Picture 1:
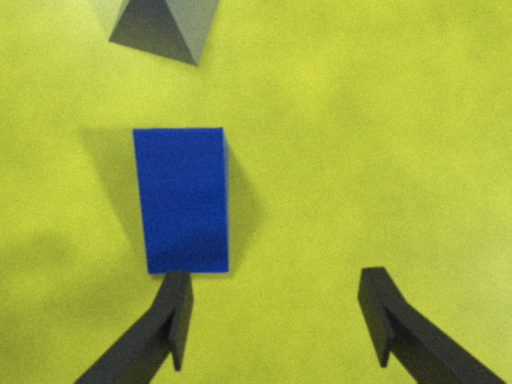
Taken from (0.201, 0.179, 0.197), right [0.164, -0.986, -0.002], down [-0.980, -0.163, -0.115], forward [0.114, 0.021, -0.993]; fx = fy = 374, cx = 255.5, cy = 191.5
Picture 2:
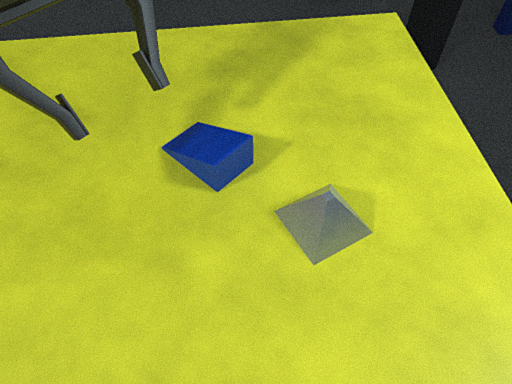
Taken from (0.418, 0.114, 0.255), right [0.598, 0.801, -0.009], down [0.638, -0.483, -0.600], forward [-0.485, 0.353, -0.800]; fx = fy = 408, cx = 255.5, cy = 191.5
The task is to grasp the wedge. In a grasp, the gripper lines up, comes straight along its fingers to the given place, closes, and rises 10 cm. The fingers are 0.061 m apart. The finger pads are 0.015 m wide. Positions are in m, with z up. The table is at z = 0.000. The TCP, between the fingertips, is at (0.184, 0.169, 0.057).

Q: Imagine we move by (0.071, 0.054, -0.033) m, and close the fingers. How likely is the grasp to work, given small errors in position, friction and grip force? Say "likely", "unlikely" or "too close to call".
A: too close to call

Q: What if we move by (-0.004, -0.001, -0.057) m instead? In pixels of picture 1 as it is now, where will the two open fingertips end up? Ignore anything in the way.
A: (212, 279) and (330, 277)

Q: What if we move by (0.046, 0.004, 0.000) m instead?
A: (205, 162) and (365, 159)

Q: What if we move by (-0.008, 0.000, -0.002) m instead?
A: (189, 307) and (354, 304)

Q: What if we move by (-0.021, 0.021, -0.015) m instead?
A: (137, 323) and (289, 321)

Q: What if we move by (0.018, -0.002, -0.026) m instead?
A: (213, 238) and (351, 235)

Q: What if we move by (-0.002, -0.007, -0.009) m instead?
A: (212, 291) and (369, 288)

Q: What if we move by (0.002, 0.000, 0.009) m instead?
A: (189, 283) and (366, 280)

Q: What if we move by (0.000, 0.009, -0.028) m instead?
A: (184, 273) and (322, 271)
